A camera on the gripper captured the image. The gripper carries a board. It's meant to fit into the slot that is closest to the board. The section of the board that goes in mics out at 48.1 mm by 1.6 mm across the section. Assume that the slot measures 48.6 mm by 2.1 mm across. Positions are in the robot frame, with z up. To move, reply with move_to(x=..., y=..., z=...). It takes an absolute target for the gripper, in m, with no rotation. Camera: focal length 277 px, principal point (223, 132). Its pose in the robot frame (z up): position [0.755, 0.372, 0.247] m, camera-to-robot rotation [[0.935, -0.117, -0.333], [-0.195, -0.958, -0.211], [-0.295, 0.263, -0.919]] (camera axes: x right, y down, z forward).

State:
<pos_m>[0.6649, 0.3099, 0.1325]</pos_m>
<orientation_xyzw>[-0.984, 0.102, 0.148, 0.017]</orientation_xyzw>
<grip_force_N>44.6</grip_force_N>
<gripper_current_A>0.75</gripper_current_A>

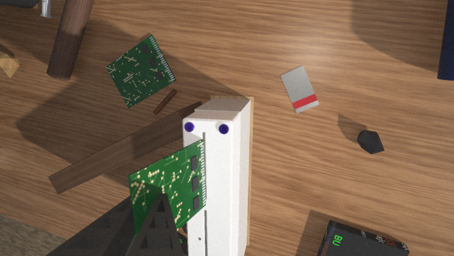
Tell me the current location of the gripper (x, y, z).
[0.6649, 0.3099, 0.1325]
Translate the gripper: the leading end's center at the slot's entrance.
move_to(x=0.6658, y=0.3141, z=0.1320)
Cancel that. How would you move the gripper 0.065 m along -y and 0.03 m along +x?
move_to(x=0.6949, y=0.2449, z=0.1325)
